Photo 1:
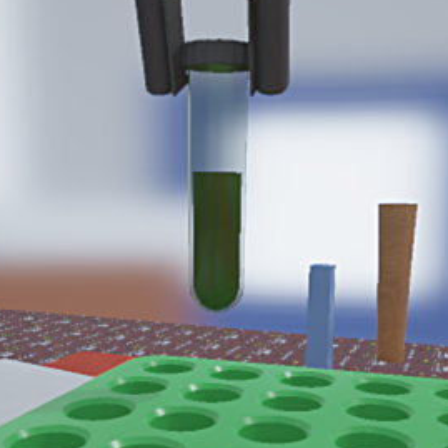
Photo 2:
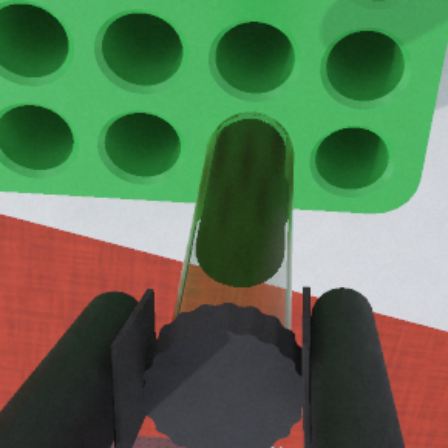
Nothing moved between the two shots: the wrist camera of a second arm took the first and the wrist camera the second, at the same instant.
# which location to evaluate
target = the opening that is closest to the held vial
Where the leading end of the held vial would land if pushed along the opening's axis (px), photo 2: [255, 79]
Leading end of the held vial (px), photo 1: [216, 311]
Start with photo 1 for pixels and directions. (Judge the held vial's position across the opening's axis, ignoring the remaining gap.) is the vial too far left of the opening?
no
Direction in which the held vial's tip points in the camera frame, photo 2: [-0.02, -0.46, 0.89]
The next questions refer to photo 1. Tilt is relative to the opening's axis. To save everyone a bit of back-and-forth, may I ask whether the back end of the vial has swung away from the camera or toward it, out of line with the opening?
Toward
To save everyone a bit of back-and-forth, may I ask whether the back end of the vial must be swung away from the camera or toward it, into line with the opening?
Away
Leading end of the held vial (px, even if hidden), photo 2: [252, 136]
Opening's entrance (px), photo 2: [255, 61]
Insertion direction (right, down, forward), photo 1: [-0.01, 0.99, 0.16]
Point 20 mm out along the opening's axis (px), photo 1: [212, 334]
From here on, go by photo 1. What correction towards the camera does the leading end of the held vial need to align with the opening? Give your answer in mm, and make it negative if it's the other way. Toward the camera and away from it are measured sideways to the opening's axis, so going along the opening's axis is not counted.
+5.0
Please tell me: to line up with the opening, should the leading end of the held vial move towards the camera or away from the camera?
Towards
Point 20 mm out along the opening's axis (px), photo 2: [253, 101]
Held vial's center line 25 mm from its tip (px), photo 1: [216, 239]
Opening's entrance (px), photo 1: [211, 392]
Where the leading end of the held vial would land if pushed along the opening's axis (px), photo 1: [215, 388]
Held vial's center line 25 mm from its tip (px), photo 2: [246, 191]
